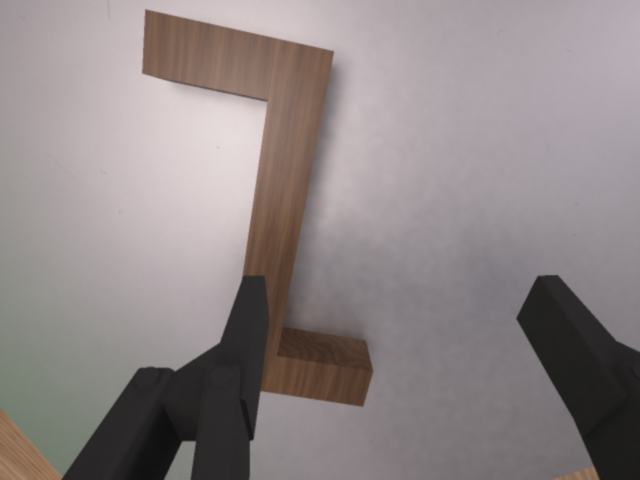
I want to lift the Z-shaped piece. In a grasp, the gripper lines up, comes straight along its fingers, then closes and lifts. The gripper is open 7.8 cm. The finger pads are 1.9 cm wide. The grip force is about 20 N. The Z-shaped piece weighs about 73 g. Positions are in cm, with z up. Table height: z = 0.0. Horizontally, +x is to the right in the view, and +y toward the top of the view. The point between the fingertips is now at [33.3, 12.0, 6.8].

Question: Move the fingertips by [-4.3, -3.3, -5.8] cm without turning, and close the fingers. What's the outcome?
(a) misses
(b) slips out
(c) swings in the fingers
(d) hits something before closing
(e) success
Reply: e

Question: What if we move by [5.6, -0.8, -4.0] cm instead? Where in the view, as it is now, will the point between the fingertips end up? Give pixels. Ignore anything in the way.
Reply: [509, 270]

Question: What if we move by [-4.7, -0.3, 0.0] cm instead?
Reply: [242, 307]
